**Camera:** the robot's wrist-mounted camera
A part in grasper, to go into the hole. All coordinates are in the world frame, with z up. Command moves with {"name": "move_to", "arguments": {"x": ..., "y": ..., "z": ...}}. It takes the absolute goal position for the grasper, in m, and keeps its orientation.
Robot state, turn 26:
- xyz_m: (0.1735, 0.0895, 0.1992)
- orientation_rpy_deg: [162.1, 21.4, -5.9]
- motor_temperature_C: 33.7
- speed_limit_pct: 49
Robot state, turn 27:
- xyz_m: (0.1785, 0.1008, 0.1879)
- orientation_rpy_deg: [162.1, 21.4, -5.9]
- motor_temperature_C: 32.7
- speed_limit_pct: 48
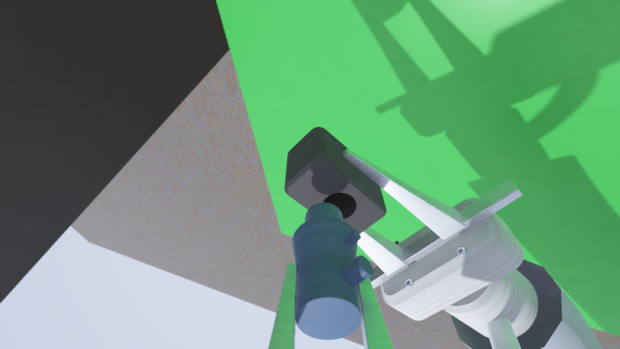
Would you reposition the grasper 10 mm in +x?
{"name": "move_to", "arguments": {"x": 0.1885, "y": 0.1008, "z": 0.1879}}
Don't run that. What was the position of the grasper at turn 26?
(0.1735, 0.0895, 0.1992)
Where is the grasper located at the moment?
(0.1785, 0.1008, 0.1879)
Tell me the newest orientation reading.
[162.1, 21.4, -5.9]
